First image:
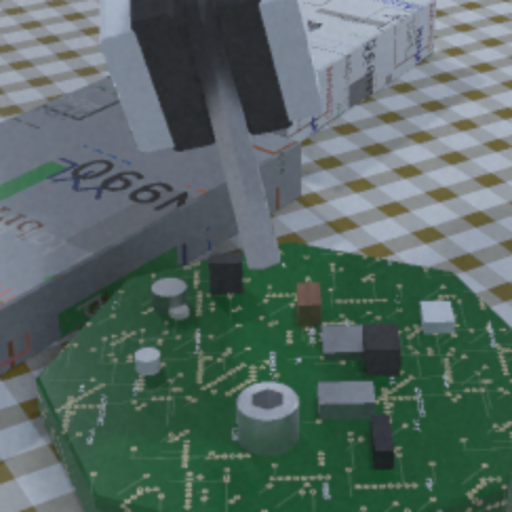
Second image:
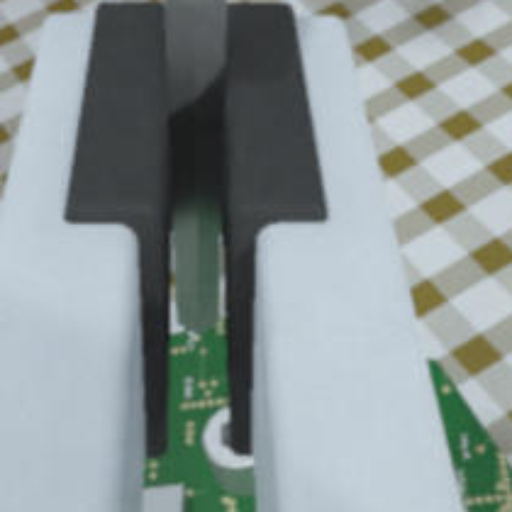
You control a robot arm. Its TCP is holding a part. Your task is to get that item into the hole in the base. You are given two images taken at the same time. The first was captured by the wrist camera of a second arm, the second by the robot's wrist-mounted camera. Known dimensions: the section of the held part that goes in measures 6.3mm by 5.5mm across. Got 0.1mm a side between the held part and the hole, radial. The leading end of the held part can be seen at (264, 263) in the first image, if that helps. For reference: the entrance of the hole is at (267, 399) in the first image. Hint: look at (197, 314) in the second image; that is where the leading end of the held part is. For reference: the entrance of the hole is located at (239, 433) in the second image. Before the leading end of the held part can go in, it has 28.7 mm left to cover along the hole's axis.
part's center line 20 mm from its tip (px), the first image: (237, 153)
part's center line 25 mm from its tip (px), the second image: (197, 206)
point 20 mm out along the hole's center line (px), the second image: (211, 353)
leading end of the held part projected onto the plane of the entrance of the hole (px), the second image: (239, 432)
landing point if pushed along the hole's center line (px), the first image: (267, 399)
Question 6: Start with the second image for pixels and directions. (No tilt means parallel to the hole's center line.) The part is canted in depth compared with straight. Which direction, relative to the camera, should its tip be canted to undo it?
Toward the camera
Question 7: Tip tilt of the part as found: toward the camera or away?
As found, the tip is tilted 13° away from the camera.
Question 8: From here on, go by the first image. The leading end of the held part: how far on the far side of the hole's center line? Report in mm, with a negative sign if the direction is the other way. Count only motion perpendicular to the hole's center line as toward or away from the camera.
-0.1
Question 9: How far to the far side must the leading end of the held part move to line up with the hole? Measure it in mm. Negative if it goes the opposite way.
+0.1
